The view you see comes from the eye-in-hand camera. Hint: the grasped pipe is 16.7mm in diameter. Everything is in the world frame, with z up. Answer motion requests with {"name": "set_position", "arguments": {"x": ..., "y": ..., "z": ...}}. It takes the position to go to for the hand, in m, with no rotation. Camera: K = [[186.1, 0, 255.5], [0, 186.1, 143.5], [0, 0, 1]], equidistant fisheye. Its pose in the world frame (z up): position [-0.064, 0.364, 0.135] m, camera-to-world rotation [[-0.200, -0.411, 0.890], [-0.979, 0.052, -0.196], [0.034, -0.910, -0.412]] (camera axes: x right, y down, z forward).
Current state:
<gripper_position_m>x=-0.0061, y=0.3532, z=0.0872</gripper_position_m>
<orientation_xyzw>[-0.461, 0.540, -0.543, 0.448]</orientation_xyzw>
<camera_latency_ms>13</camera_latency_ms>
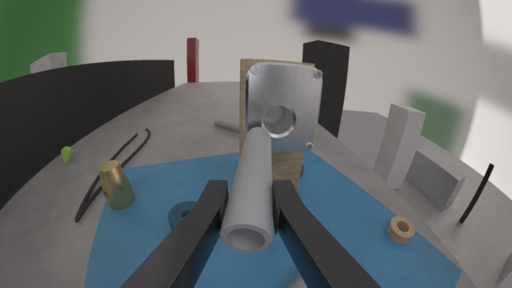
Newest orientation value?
[-0.461, 0.540, -0.543, 0.448]

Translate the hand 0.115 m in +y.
{"name": "set_position", "arguments": {"x": -0.0061, "y": 0.4682, "z": 0.0872}}
